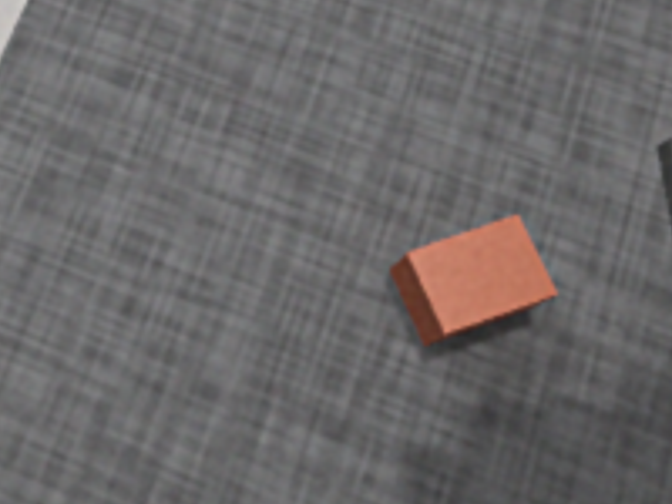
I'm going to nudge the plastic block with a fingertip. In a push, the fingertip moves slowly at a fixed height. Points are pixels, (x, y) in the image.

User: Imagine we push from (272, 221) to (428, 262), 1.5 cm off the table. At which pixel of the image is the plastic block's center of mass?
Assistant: (470, 281)

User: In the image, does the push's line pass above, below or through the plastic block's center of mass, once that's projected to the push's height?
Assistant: Through it

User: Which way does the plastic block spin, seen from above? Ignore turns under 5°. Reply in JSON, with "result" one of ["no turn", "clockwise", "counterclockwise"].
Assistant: {"result": "no turn"}
